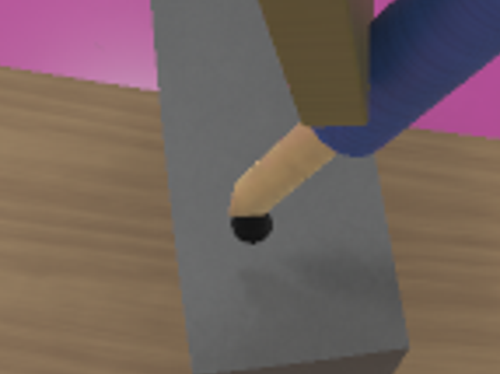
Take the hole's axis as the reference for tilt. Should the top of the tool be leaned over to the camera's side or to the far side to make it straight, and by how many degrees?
To the camera's side, 2 degrees.

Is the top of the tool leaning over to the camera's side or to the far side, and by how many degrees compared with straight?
To the far side, 2 degrees.

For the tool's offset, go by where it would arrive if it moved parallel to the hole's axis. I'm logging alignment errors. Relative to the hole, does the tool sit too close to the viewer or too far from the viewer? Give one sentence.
It sits too close to the viewer.

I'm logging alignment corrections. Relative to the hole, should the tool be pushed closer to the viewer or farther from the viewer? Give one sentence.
It should be pushed farther from the viewer.

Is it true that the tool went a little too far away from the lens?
No

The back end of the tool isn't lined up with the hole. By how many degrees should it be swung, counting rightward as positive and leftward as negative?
-20°

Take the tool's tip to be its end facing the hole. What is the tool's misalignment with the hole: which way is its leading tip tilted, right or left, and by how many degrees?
Left, 20 degrees

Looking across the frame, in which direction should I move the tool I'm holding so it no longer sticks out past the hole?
To the right.

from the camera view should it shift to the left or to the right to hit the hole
to the right

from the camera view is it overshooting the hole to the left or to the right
to the left
